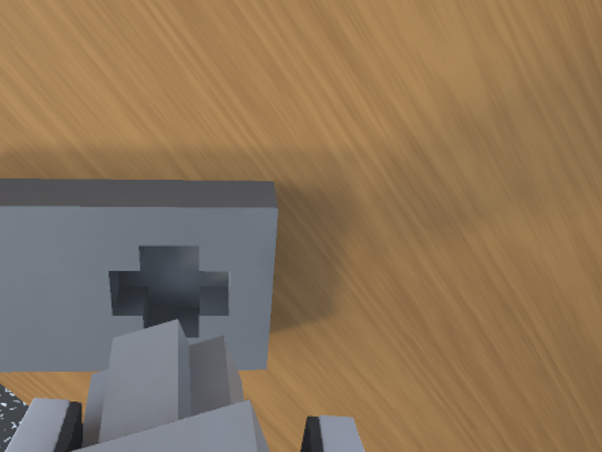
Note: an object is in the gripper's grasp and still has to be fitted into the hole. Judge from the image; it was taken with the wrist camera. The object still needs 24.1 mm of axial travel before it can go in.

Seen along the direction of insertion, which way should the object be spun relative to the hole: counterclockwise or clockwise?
It should be spun clockwise.

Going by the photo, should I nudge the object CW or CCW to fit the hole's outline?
Nudge it 17° CW.

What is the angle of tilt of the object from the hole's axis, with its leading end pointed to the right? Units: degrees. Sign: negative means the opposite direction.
-4

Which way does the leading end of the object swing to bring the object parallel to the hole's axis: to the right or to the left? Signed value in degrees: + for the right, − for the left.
4

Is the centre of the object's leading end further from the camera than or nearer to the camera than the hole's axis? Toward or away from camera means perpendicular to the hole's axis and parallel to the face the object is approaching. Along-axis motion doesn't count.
Further

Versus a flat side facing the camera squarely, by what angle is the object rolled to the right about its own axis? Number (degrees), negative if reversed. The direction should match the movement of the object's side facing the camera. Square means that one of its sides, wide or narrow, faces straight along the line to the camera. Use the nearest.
-19

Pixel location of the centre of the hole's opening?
[170, 294]

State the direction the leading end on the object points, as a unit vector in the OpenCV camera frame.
[-0.11, -0.41, 0.91]

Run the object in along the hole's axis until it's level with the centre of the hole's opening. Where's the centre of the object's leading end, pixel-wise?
[175, 303]
